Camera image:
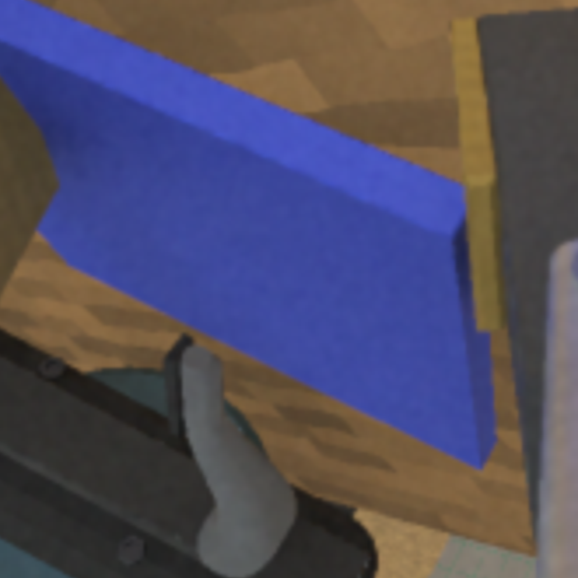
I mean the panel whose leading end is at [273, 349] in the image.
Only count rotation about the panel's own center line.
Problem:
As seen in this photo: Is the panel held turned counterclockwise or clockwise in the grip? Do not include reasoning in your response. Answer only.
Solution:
Clockwise
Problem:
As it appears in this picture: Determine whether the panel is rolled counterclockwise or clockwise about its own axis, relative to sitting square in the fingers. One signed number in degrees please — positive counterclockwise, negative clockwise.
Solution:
-32
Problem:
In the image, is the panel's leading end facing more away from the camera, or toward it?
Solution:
Away
